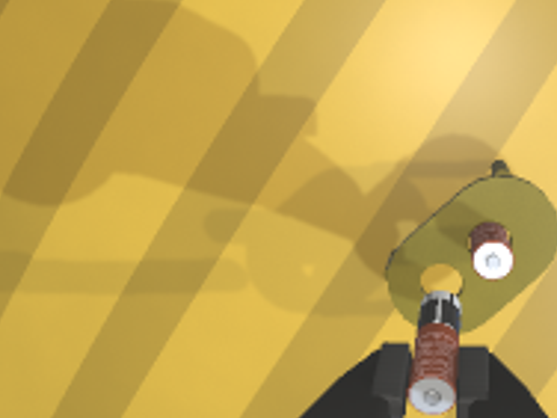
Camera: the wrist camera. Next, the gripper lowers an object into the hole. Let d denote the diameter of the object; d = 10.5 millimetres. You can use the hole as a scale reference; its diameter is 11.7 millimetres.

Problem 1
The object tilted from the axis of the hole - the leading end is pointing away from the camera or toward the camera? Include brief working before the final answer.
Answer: If it were straight, the object would be seen about 19° from end-on
It's seen about 27° from end-on
Its back end leans 27 - 19 = 8° away from the camera, so its leading end points toward the camera
Answer: Toward
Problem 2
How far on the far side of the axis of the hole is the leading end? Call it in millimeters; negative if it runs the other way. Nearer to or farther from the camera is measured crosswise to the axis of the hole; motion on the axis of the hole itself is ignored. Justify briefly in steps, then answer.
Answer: Leading end at (440, 307), hole at (441, 284)
Gap along the axis ≈ 9.9 mm
Pushed straight in, it lands at (441, 296)
Its miss has a component of 11.8 px away from the camera
Scale that way ≈ 3.39 px/mm
Offset = 11.8 / 3.39 = 3.5 mm
Answer: 3.5
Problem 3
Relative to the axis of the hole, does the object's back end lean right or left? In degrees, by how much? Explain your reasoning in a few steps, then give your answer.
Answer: Leading end at (440, 307)
30 mm back along its center line: (435, 364)
If it were straight, that would be at (438, 348)
The difference has a component of 2.8 px left
At about 4.47 px/mm, that's 2.8 / 4.47 = 0.6 mm
Its back end leans asin(0.6 / 30) = 1° that way, so its leading end points right
Answer: 1° left
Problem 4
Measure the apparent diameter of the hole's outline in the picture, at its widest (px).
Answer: 43
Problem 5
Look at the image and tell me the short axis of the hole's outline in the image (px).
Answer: 39
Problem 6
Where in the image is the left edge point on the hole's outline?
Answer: (419, 282)
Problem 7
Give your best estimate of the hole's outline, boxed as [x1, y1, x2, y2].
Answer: [420, 264, 462, 304]
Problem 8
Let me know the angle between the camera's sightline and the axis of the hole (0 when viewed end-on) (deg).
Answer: 17
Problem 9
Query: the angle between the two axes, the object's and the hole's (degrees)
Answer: 8
